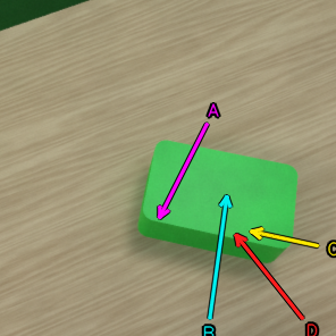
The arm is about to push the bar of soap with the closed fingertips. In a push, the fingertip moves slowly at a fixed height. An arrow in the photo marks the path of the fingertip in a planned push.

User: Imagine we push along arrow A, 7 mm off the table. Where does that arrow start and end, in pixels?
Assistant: From (206, 124) to (159, 217)

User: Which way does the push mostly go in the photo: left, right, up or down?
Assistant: down

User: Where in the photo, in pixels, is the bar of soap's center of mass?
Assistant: (215, 201)

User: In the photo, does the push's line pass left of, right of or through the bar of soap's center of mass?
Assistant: Left of it

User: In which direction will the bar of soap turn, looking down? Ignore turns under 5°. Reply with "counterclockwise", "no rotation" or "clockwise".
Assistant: counterclockwise
